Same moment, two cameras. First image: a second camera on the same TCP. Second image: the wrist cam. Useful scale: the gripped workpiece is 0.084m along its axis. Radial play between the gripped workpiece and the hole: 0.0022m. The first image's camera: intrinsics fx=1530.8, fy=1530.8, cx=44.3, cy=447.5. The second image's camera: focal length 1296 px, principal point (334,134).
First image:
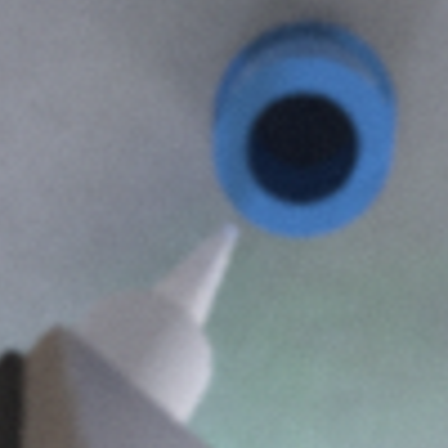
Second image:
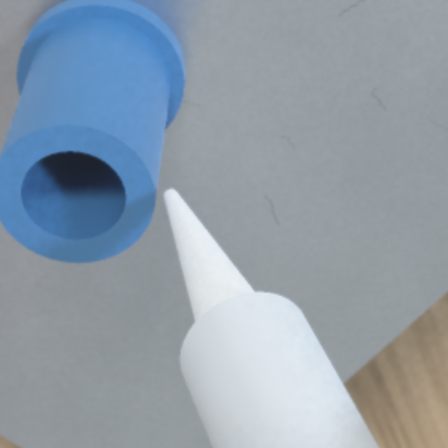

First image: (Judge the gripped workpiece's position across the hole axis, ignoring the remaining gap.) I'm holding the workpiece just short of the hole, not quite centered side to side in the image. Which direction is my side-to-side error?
Leftward.
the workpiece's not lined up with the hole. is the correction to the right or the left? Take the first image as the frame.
to the right
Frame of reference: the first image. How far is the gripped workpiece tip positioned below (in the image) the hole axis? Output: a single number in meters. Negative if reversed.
0.009
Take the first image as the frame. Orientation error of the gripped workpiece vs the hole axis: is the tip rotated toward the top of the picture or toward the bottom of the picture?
Up
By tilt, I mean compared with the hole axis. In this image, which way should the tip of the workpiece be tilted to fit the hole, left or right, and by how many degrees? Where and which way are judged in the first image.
Left, 12.1 degrees
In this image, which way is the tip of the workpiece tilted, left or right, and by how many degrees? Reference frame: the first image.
Right, 12.1 degrees
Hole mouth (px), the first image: (302,148)
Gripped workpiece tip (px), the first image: (229,231)
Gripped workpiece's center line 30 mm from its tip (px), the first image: (148,346)
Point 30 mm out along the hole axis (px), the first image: (300,191)
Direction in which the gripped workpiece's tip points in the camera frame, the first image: [0.36, -0.49, 0.79]
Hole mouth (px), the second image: (73,196)
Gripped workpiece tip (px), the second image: (170,195)
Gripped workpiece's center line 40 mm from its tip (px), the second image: (270,398)
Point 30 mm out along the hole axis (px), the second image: (37,348)
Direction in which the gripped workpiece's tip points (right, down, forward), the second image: [-0.35, -0.46, 0.82]
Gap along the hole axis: 0.001 m
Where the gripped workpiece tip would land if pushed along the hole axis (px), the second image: (171,189)
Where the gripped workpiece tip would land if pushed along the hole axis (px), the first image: (230,228)
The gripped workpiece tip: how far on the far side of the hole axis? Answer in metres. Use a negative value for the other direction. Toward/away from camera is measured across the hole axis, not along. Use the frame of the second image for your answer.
-0.003
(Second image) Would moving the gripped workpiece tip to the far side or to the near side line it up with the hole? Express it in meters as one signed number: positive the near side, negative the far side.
-0.003
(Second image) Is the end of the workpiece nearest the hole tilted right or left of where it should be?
left
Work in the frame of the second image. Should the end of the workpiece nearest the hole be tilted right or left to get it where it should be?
right
